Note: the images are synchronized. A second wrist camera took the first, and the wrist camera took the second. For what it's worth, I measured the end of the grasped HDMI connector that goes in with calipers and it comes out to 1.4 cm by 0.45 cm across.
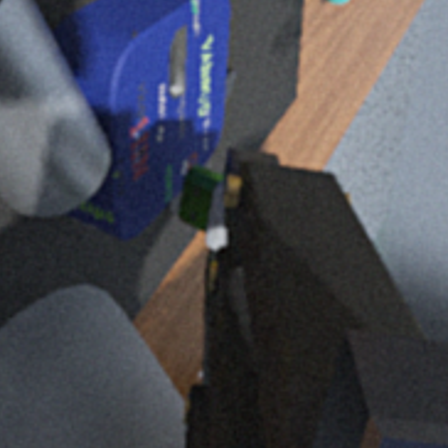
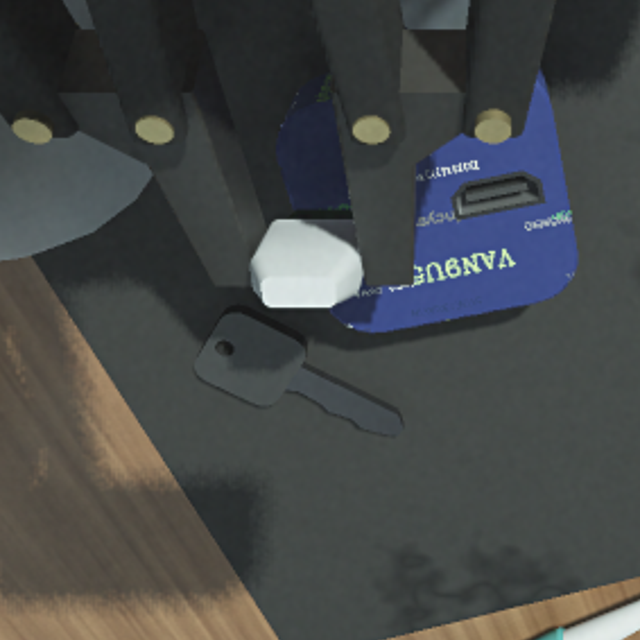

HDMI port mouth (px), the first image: (177, 64)
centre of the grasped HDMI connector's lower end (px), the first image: (185, 193)
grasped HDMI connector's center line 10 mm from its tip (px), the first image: (222, 211)
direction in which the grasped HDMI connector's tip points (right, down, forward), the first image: [-0.82, -0.31, 0.48]
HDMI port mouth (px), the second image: (496, 194)
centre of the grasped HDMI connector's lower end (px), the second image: (326, 220)
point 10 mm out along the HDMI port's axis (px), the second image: (499, 218)
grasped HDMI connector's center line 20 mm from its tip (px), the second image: (309, 265)
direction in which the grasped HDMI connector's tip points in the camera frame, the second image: [0.00, -0.43, 0.90]
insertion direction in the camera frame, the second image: [-0.02, -0.52, 0.86]
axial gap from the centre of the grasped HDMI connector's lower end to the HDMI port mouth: 5.1 mm
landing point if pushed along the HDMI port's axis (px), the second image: (329, 208)
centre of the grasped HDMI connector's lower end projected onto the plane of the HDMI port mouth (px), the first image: (166, 186)

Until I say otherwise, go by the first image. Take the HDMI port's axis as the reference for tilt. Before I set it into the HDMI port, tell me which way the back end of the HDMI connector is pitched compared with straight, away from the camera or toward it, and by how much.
Toward the camera by 4.3°

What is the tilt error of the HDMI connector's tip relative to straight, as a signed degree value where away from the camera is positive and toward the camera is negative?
+4.3°

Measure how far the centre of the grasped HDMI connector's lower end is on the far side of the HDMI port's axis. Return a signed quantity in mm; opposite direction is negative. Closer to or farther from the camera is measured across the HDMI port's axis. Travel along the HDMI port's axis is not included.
15.5

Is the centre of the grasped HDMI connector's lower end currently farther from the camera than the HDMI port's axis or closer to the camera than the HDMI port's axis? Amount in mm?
15.5 mm farther

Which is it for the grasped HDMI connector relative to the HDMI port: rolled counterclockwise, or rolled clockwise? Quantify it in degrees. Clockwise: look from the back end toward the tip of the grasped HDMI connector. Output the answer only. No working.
12.0 deg clockwise

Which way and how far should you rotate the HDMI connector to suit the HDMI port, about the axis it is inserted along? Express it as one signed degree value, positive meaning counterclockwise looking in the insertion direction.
+12.0°
